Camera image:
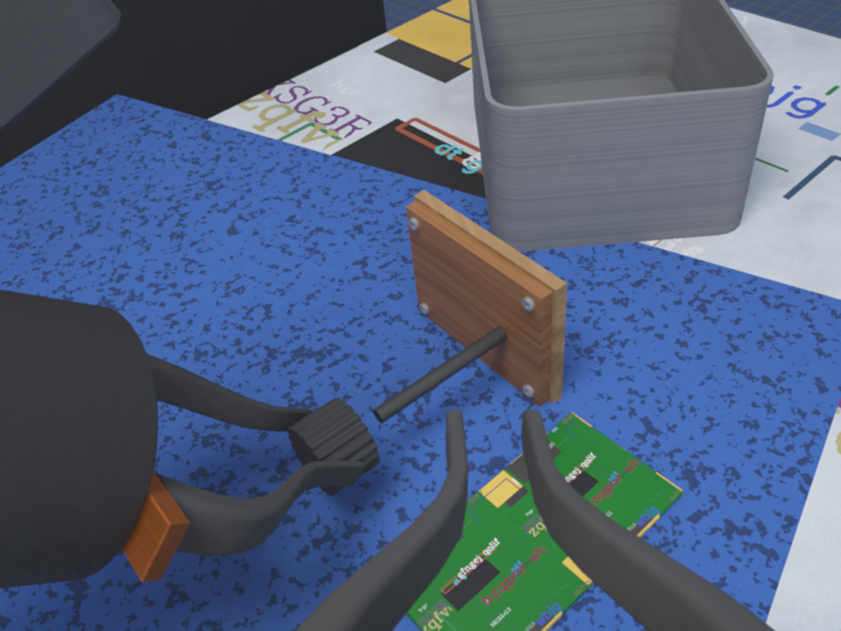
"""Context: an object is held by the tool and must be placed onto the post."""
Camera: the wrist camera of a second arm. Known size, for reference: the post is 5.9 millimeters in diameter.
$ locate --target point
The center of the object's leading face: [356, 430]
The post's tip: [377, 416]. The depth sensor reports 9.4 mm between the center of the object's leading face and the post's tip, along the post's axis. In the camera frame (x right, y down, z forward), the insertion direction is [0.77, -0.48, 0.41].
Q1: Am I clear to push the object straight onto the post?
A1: Yes. It's lined up and straight, so push it straight on.
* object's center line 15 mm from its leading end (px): [321, 454]
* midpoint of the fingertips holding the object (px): [334, 446]
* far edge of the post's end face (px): [375, 417]
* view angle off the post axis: 72.6 degrees
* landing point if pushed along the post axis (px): [377, 416]
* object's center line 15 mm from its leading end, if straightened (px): [321, 454]
